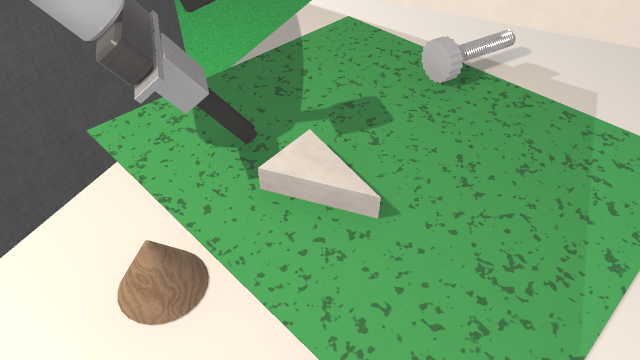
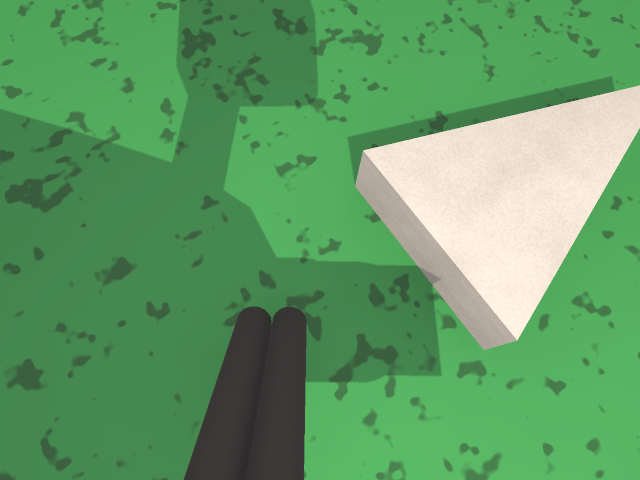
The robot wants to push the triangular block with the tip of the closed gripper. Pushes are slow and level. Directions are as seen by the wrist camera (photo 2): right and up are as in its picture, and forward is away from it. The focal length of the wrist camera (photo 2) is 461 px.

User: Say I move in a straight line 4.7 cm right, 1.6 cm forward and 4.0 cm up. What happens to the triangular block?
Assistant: It slides, and turns clockwise by about 15° (seen from above).

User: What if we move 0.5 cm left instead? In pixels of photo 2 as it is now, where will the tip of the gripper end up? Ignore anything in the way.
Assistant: (256, 329)
